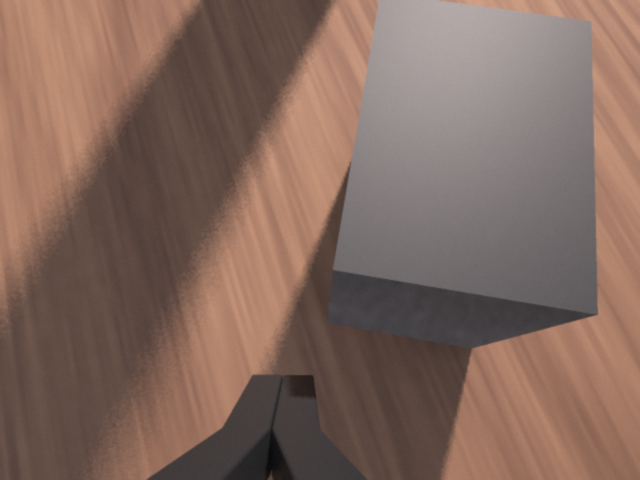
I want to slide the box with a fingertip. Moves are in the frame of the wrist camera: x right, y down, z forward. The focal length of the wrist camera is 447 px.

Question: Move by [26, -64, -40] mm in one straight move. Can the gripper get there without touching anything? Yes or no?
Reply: No

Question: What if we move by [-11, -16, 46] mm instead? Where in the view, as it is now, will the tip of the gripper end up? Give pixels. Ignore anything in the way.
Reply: [262, 310]

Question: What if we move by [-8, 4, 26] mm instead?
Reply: [264, 379]

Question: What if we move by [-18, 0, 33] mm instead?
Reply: [238, 361]
